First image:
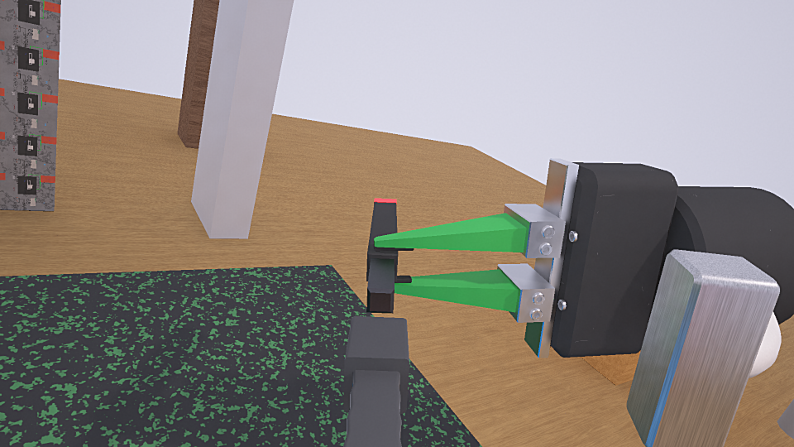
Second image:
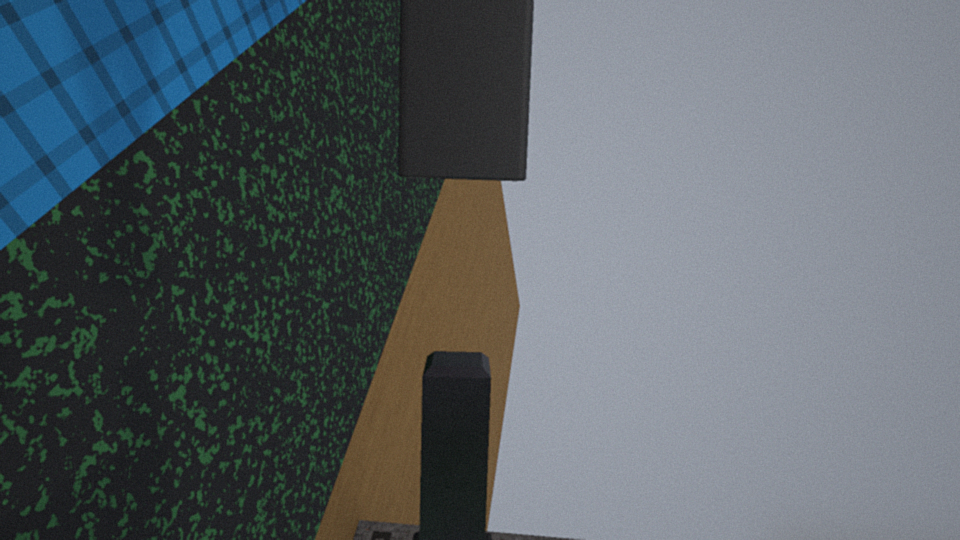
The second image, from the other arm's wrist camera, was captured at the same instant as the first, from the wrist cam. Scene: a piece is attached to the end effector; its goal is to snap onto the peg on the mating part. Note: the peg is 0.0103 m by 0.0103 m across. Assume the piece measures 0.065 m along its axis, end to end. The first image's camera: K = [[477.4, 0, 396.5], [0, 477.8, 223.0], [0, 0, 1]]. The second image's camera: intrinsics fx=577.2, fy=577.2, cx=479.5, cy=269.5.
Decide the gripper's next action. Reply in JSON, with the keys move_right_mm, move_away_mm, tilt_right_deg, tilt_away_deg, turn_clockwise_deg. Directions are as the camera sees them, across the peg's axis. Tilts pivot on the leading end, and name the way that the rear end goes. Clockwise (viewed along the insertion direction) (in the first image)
{"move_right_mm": 0.0, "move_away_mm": 0.0, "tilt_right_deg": 0, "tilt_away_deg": 0, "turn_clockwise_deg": 0}
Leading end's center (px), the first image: (378, 341)
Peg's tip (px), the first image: (380, 302)
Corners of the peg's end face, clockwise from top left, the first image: (370, 292), (390, 293), (390, 311), (369, 311)
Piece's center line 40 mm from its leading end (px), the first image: (373, 428)
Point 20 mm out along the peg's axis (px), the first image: (378, 328)
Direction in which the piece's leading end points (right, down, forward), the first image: [-0.01, -0.29, 0.96]
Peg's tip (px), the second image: (457, 358)
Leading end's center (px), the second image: (462, 179)
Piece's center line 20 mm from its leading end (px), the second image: (466, 39)
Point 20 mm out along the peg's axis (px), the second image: (461, 231)
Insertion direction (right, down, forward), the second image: [-0.03, 0.99, 0.15]
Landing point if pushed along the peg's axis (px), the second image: (457, 358)
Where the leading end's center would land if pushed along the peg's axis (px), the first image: (380, 302)
